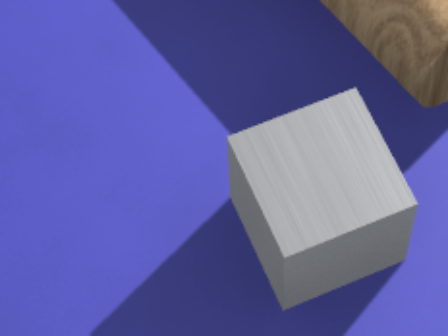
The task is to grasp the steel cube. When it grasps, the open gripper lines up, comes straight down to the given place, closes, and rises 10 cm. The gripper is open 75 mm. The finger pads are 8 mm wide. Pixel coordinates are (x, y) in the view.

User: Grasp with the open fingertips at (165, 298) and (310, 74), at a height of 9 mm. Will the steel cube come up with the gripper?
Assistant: No
